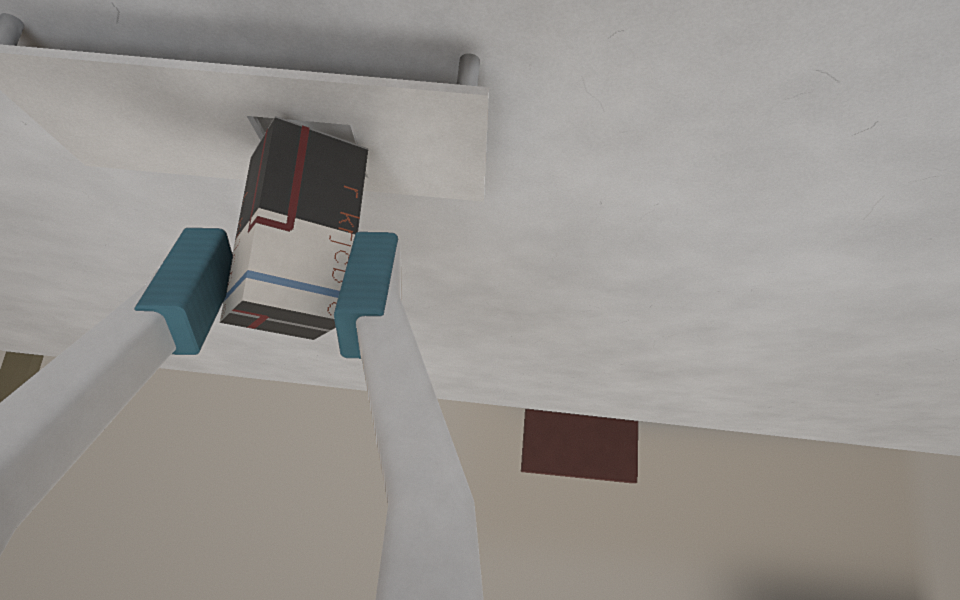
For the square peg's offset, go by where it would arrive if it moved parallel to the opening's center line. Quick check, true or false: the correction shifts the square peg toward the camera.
False

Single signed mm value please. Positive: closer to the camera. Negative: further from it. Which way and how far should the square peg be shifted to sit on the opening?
-2.4

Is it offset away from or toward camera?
Toward

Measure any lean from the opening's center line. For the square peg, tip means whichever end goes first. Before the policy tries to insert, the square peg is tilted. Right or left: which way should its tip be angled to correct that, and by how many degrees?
Right, 2 degrees

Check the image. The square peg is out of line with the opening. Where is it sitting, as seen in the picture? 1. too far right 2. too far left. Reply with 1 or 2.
2

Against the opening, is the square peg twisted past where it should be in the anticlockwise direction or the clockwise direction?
clockwise

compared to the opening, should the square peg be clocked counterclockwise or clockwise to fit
counterclockwise

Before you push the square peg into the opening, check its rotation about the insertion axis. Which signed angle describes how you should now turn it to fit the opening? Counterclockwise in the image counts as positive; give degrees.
+32°

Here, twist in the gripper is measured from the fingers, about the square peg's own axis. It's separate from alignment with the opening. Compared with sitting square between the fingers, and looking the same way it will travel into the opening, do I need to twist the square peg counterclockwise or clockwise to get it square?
counterclockwise

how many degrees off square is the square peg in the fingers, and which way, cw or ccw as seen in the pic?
31° cw
